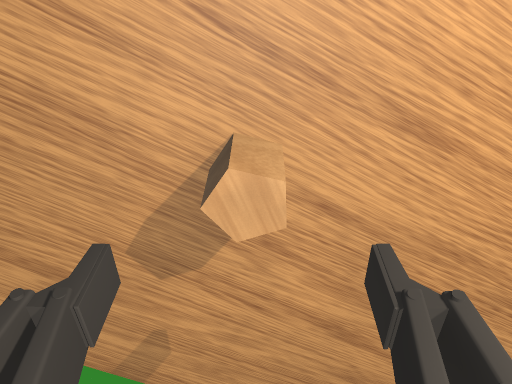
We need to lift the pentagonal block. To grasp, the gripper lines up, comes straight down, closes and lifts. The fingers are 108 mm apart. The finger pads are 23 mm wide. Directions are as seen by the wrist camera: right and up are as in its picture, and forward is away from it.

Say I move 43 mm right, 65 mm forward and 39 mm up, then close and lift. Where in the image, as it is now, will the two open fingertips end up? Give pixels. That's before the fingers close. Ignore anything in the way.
[227, 178] and [408, 178]

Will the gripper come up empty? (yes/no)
yes

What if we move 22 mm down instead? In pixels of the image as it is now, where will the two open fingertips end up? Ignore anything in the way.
[115, 314] and [367, 315]

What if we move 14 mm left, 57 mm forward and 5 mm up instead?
[127, 237] and [314, 237]

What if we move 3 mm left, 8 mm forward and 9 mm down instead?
[115, 280] and [355, 281]

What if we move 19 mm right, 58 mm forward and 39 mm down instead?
[185, 311] and [371, 312]

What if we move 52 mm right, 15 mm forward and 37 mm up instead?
[237, 178] and [468, 178]

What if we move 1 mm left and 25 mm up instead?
[112, 205] and [364, 205]

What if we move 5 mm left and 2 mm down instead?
[104, 267] and [355, 268]

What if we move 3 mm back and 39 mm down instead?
[113, 356] and [369, 358]
